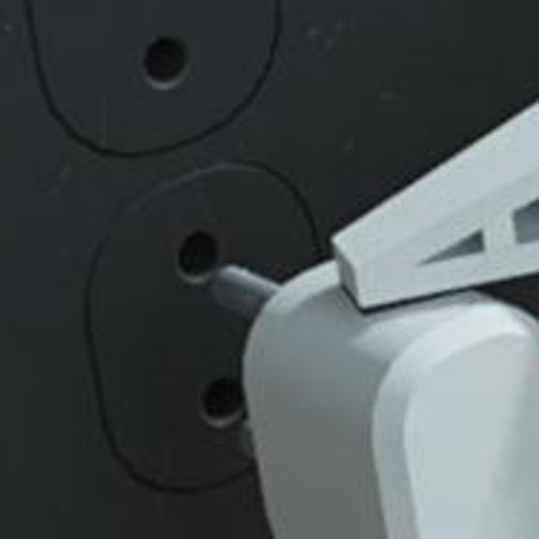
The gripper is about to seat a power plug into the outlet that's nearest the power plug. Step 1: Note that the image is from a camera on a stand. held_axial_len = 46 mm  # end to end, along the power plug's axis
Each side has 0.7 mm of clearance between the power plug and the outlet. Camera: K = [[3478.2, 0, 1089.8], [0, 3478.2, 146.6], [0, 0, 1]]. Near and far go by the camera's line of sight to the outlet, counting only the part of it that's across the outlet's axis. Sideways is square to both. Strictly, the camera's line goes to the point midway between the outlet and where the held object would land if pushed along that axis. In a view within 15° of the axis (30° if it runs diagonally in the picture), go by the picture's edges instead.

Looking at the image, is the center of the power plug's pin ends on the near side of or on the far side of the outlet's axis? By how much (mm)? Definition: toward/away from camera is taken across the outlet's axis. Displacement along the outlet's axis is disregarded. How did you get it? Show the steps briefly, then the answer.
Leading end at (238, 359), outlet at (212, 328)
Gap along the axis ≈ 18.8 mm
Pushed straight in, it lands at (147, 318)
Its miss has a component of 62.5 px to the near side
Scale that way ≈ 6.9 px/mm
Offset = 62.5 / 6.9 = 9.1 mm
Answer: 9.1 mm to the near side
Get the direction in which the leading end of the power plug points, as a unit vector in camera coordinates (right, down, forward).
[-0.73, -0.22, 0.65]
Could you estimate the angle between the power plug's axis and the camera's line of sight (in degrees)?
38
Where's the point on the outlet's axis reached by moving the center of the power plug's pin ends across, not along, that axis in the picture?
(303, 369)
